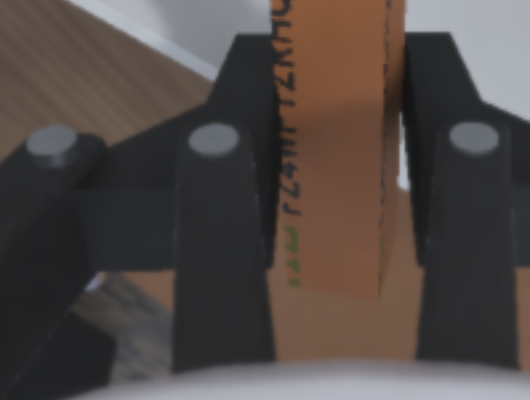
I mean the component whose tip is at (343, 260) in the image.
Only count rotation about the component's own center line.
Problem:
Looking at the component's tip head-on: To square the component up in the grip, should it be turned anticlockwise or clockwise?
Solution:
Clockwise
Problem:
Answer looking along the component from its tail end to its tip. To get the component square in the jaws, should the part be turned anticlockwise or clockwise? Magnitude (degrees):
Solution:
Anticlockwise, 14°
